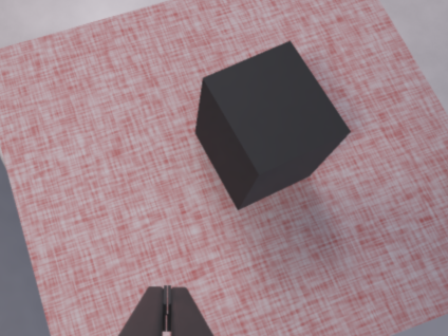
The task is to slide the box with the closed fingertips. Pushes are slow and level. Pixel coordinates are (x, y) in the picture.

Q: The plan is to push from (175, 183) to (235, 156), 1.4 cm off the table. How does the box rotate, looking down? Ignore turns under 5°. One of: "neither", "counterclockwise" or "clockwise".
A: neither
